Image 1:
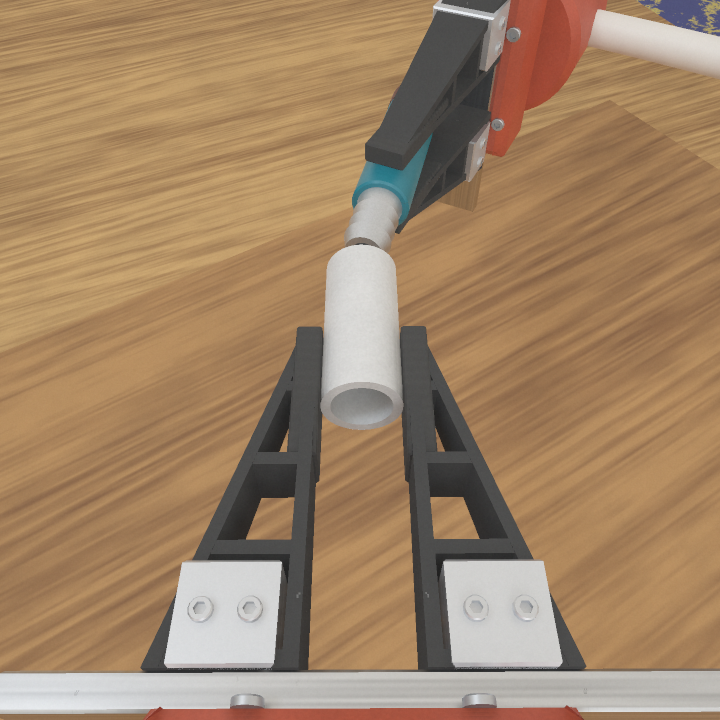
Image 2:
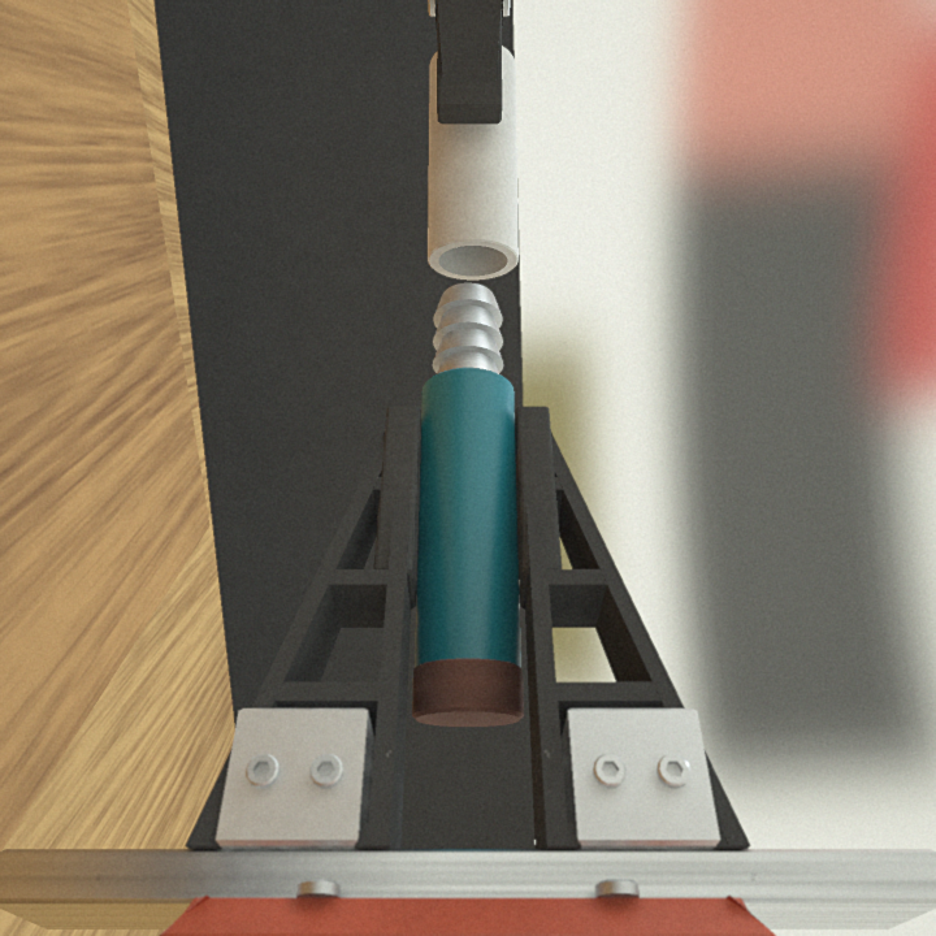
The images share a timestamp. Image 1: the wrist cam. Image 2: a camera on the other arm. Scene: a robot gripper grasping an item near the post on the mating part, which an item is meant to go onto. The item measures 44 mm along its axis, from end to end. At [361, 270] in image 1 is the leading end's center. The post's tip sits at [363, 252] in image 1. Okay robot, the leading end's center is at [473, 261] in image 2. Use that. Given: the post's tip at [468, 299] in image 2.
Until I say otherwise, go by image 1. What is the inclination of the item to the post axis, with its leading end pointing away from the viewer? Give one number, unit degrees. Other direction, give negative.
+4

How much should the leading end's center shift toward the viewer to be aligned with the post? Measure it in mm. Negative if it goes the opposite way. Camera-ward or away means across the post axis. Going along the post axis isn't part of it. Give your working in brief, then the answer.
Image 1: leading end at [361, 270], post at [363, 252]
Image 2: leading end at [473, 261], post at [468, 299]
Let g be the gap along the axis, d the offset away from image 1's camera, and s the offset to the right in image 1
s ≈ 1.1 mm
In image 1 it looks 4.7 mm out along the axis: 0.68 g + 0.73 d = 4.7
In image 2 it looks 7.5 mm out along the axis: 0.8 g - 0.15 d + 0.58 s = 7.5
Solving: g = 8.3 mm, d = -1.3 mm
Answer: -1.3

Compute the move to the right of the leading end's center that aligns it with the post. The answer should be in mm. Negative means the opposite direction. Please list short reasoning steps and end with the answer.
Leading end at [361, 270], post at [363, 252]
Gap along the axis ≈ 8.4 mm
Pushed straight on, it lands at [368, 250]
Its miss has a component of 3.9 px to the right
Scale that way ≈ 3.65 px/mm
Offset = 3.9 / 3.65 = 1.1 mm
Answer: -1.1
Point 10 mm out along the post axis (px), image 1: [354, 276]
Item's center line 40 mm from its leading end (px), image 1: [361, 392]
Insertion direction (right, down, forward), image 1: [0.23, -0.75, 0.62]
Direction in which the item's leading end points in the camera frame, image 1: [0.00, -0.77, 0.63]
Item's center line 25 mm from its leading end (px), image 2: [472, 149]
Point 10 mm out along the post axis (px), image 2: [468, 259]
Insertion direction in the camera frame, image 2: [0.00, 0.91, -0.42]
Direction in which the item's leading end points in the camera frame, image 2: [0.00, 0.98, -0.20]
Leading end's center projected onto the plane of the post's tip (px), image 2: [473, 295]
